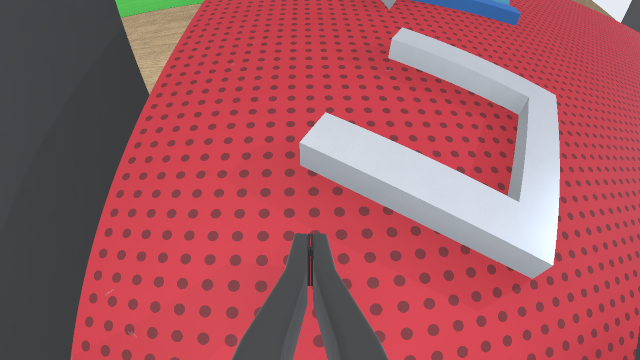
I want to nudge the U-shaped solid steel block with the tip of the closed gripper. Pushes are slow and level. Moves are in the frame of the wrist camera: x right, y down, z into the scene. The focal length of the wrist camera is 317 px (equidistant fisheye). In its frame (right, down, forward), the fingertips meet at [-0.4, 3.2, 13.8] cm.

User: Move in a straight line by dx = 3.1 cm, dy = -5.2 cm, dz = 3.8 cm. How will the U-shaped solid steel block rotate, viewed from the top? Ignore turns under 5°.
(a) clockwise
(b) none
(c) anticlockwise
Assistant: a
